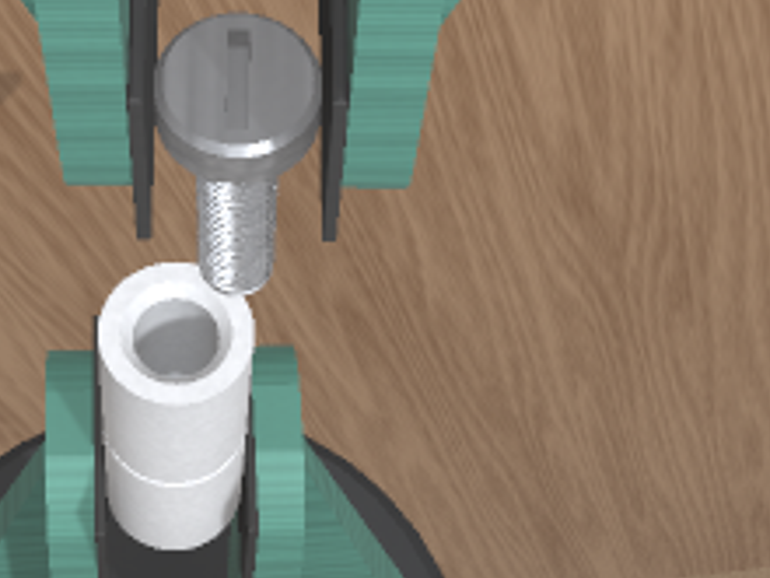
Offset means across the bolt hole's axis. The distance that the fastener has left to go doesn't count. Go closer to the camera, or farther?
Closer.

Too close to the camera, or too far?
Too far.

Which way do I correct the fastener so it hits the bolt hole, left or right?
left

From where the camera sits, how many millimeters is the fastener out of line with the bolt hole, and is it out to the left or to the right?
5 mm, to the right

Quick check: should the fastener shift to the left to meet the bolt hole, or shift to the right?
It should shift to the left.
